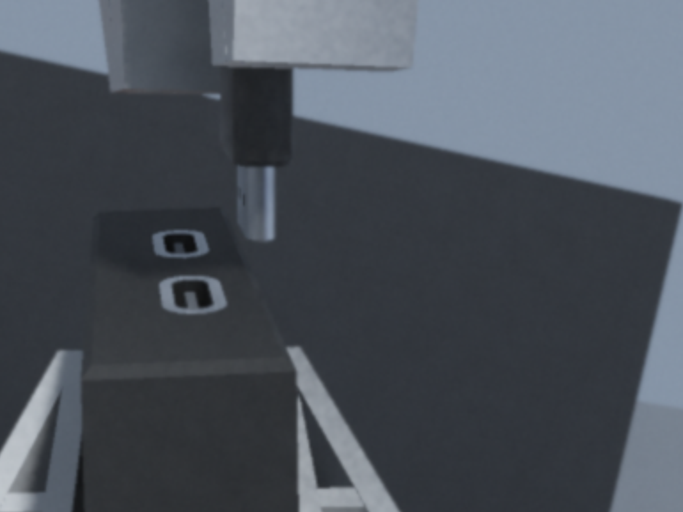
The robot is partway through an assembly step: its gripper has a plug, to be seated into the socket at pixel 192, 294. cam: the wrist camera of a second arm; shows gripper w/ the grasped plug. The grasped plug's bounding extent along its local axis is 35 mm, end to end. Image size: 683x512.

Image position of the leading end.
[255, 232]
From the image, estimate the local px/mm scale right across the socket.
12.4
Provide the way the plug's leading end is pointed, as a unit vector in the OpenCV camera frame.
[0.01, 1.00, 0.08]
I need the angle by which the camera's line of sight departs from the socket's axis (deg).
74 deg
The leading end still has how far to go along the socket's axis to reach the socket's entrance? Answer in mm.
3 mm
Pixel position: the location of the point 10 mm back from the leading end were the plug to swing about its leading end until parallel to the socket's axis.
[253, 121]
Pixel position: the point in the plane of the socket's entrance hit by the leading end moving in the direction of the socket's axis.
[256, 260]
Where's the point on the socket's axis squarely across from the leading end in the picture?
[191, 263]
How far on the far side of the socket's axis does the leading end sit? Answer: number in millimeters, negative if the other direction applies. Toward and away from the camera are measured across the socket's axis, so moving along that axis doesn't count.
11
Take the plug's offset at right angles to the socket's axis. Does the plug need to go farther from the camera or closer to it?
Closer to the camera, by 11 mm.
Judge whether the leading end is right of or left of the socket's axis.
Right
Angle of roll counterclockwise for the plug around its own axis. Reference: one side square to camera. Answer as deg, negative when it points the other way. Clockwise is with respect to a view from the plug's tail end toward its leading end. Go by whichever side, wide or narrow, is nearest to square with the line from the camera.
7
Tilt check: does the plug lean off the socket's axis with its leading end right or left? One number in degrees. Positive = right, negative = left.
-1
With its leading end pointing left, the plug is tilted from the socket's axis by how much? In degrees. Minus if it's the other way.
1
